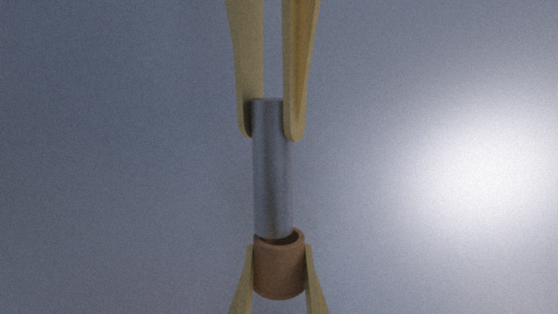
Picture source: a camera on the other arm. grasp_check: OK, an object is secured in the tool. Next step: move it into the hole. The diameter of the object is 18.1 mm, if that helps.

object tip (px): [273, 229]
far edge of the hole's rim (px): [278, 226]
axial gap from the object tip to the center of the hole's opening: 2 mm
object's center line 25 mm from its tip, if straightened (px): [273, 177]
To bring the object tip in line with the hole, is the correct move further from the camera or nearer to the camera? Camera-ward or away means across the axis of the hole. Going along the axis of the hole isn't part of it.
nearer
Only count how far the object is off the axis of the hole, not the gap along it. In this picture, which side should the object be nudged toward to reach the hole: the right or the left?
It should be nudged toward the right.
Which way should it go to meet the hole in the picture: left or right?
Right
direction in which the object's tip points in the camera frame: [0.00, 0.97, 0.24]
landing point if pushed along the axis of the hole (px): [273, 233]
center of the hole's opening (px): [278, 235]
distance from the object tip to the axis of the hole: 3 mm
